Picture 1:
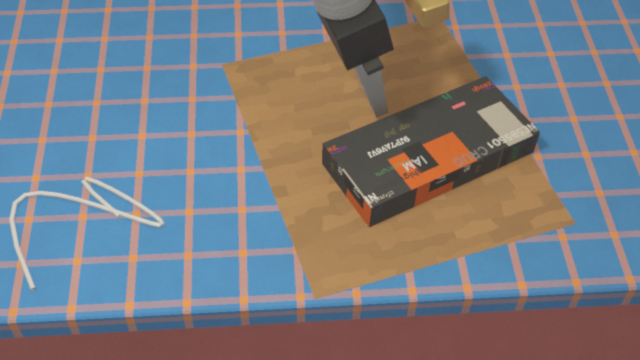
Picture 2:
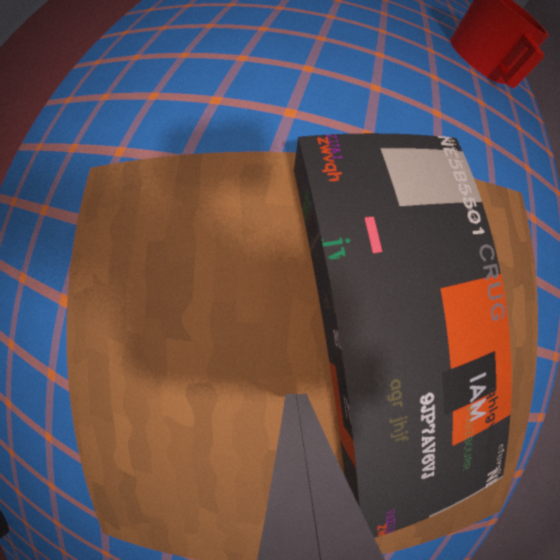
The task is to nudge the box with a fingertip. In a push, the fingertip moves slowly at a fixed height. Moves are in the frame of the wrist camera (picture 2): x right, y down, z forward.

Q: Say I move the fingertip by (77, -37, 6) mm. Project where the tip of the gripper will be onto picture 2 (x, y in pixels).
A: (445, 316)

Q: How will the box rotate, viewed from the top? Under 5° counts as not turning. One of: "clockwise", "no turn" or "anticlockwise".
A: no turn

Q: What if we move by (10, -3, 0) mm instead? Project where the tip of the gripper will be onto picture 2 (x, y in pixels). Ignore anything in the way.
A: (317, 396)

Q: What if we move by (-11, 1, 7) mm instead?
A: (271, 398)

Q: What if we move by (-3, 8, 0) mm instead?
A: (287, 418)

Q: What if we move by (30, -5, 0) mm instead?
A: (361, 391)
